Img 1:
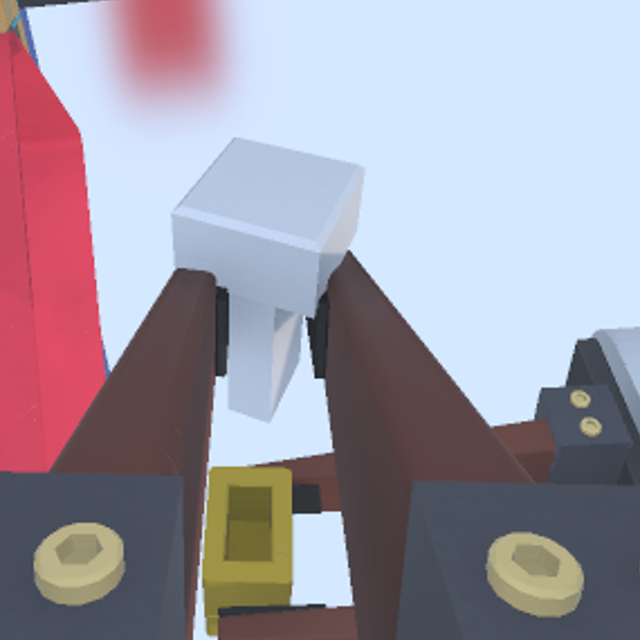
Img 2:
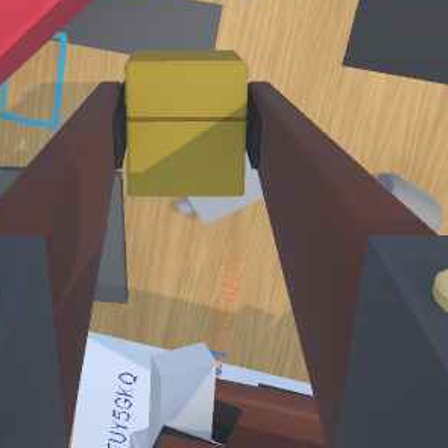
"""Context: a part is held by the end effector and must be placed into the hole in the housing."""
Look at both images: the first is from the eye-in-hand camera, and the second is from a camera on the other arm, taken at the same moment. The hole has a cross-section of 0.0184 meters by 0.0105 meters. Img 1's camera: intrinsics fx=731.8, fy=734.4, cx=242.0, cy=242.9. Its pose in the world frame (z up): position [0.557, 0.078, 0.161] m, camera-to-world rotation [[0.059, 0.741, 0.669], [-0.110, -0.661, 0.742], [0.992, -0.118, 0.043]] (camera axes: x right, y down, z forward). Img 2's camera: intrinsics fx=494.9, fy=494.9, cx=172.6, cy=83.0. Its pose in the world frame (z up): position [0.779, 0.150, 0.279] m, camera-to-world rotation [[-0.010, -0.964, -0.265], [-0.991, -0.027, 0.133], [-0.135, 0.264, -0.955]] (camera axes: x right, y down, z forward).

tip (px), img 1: [264, 384]
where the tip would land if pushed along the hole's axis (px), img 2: [184, 183]
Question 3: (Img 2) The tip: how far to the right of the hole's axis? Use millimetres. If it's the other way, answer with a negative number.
-0.1
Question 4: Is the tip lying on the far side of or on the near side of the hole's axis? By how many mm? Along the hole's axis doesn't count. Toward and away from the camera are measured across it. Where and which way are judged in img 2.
near side, 2.5 mm
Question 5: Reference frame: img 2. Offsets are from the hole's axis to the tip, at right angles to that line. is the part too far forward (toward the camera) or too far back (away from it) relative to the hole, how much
too far forward, 2.5 mm
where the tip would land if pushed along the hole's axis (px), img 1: [259, 520]
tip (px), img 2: [183, 358]
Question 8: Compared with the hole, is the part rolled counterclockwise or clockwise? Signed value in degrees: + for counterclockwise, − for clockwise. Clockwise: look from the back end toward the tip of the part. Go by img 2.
-21.0
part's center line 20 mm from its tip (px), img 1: [267, 307]
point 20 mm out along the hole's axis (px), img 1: [249, 475]
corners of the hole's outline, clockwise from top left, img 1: [228, 484], [271, 486], [271, 560], [224, 558]
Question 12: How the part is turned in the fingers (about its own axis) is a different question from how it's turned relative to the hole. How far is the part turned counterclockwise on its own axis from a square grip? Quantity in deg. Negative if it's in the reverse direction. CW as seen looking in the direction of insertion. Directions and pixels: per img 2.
-21.7
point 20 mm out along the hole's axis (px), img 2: [184, 249]
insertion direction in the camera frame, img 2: [0.00, -0.98, -0.20]
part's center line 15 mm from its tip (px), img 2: [181, 404]
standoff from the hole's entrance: 51.8 mm
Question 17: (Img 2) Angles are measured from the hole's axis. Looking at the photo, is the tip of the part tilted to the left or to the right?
To the right.
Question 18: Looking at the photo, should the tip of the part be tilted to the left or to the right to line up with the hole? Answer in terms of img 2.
To the left.
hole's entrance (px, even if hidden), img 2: [184, 179]
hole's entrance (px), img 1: [249, 520]
